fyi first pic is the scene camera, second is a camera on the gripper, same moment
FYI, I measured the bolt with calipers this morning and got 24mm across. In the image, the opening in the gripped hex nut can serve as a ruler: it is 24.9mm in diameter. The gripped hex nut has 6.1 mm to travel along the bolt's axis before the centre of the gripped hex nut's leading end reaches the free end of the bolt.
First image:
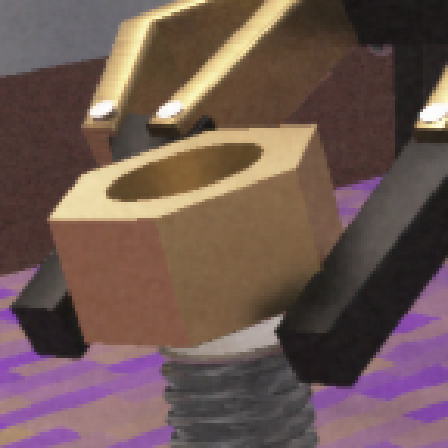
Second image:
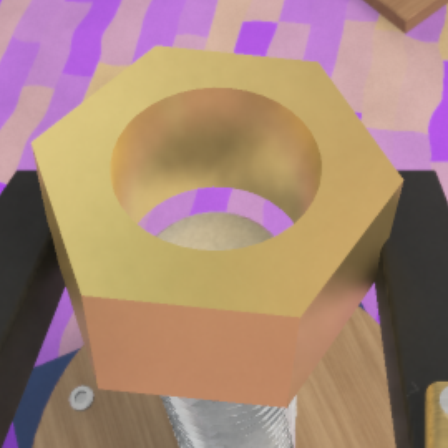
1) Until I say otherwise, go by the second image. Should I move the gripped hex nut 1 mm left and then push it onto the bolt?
Not yet. Swing the gripped hex nut's tail end 6° left and 6° to the near side, pivoting on its leading end. Then make that move, and slide it straight on.
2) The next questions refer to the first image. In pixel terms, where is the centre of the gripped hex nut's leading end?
(219, 295)
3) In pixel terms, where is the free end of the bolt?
(230, 333)
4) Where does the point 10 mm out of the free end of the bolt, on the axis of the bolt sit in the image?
(223, 271)
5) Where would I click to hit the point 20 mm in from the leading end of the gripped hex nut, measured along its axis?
(184, 174)
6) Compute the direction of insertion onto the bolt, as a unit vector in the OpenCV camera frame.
[0.12, 0.95, 0.28]
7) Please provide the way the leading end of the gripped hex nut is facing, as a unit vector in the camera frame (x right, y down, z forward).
[0.26, 0.91, 0.33]
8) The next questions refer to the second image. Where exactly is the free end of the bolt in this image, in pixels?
(210, 281)
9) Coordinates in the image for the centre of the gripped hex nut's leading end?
(215, 260)
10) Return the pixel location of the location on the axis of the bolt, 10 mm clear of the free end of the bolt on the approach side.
(204, 248)
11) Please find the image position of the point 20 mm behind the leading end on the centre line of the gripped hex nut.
(217, 163)
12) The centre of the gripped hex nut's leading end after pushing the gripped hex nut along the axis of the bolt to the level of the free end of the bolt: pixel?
(219, 279)
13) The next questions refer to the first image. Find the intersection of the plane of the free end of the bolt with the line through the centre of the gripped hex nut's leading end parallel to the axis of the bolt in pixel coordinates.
(223, 333)
